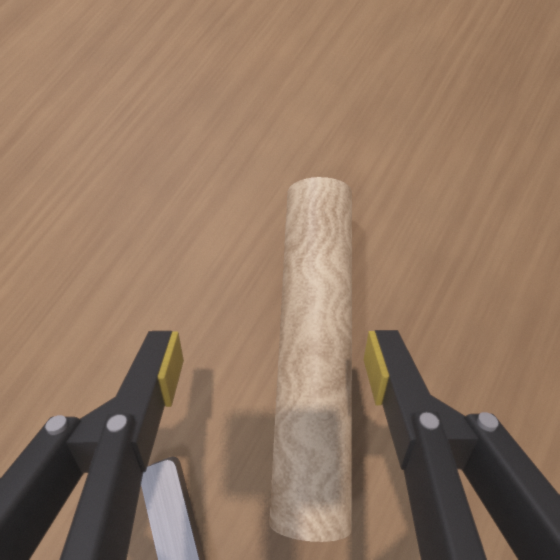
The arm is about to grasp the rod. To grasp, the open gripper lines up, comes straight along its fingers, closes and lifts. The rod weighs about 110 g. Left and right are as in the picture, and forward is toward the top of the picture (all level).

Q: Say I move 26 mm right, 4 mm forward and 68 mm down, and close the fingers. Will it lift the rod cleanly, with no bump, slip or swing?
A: Yes

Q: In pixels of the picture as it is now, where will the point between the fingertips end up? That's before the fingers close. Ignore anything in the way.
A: (324, 351)

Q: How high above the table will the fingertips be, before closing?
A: 15 mm

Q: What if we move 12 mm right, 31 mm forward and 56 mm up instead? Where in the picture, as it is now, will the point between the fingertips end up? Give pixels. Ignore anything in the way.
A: (328, 181)

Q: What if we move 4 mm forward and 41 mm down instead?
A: (273, 346)

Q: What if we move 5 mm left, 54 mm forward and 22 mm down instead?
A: (263, 226)

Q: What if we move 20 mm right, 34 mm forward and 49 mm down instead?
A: (315, 287)
